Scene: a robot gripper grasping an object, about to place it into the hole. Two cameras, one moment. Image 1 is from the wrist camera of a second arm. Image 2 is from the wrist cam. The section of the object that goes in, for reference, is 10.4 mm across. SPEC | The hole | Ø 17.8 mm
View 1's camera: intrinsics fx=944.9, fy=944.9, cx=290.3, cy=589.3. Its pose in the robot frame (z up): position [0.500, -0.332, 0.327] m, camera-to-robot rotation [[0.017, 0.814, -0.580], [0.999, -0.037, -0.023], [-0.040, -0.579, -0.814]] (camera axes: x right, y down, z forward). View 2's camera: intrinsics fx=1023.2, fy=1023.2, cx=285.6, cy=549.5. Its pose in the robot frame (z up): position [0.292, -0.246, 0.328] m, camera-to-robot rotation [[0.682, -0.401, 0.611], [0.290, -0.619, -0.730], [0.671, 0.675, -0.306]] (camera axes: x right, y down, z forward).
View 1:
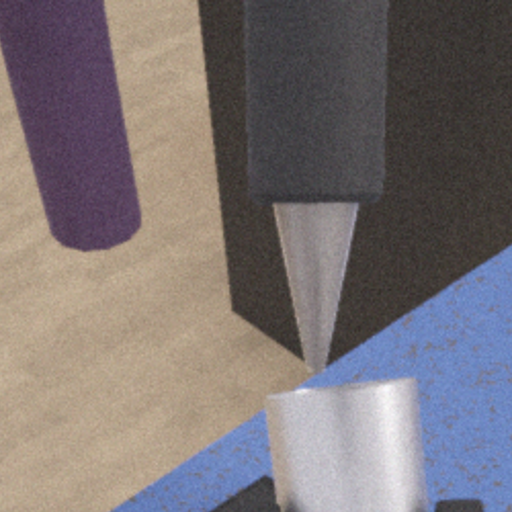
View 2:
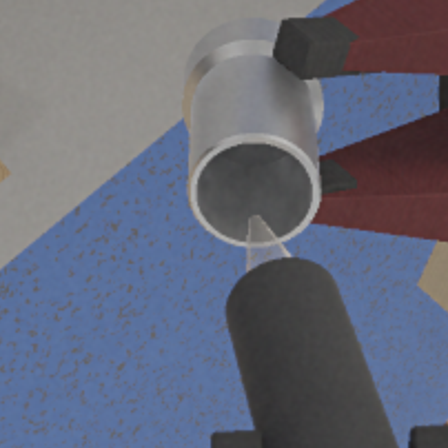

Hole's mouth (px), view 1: [339, 386]
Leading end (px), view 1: [315, 372]
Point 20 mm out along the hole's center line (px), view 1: [322, 226]
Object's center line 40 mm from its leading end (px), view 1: [315, 20]
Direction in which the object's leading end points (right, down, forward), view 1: [0.01, 0.93, 0.37]
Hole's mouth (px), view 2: [254, 195]
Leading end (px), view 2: [255, 220]
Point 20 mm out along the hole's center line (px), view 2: [256, 283]
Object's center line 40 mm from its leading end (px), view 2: [311, 395]
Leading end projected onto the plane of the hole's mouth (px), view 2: [254, 212]
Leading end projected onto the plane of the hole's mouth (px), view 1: [317, 389]
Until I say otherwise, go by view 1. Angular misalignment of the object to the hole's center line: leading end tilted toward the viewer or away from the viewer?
Away
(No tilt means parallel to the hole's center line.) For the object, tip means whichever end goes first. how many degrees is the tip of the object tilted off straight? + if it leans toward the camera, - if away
-8°
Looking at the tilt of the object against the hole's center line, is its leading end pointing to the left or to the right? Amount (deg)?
Left, 7 degrees
